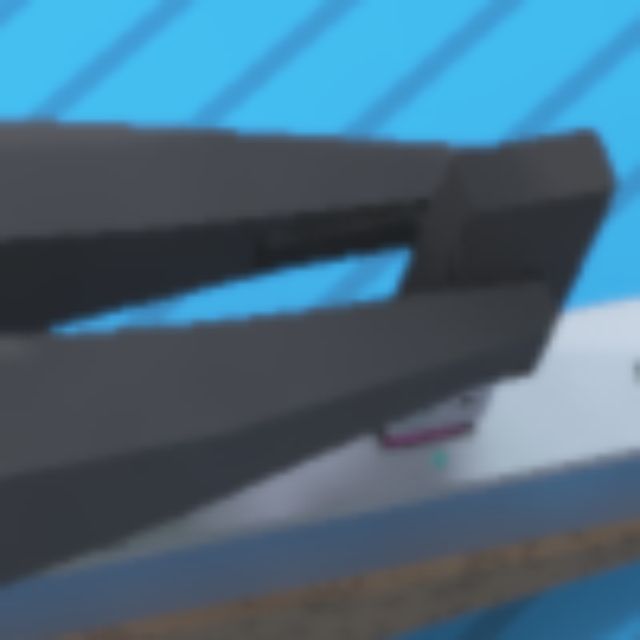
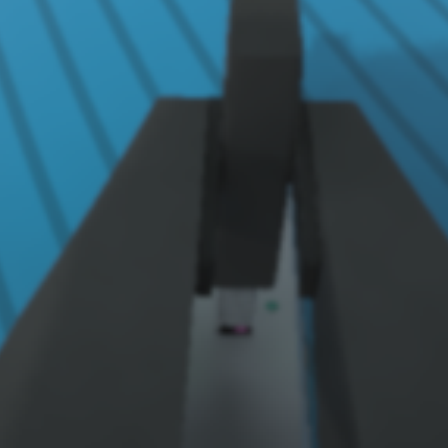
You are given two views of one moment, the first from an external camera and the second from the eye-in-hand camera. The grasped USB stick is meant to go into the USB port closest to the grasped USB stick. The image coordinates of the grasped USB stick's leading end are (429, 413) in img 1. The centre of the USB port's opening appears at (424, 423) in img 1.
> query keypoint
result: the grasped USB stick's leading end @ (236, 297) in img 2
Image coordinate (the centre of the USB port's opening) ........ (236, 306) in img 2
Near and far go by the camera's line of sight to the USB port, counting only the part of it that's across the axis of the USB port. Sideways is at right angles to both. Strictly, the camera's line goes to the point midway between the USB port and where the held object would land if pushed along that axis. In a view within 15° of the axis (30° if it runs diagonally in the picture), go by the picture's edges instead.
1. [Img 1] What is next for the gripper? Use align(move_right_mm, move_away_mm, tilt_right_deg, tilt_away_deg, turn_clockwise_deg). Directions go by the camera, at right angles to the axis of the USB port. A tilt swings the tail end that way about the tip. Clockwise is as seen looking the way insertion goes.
align(0.0, 0.0, 0, 0, 0)
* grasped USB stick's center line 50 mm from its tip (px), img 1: (530, 182)
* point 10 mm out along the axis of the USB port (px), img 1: (443, 379)
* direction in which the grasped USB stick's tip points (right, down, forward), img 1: [-0.20, 0.47, 0.86]
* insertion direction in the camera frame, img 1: [-0.20, 0.47, 0.86]
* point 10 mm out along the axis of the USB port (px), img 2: (240, 265)
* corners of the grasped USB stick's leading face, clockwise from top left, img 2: (222, 268), (252, 269), (252, 326), (219, 325)
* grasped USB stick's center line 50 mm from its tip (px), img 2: (264, 34)
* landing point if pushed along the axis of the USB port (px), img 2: (235, 306)
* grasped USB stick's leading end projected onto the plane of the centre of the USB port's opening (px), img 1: (425, 423)
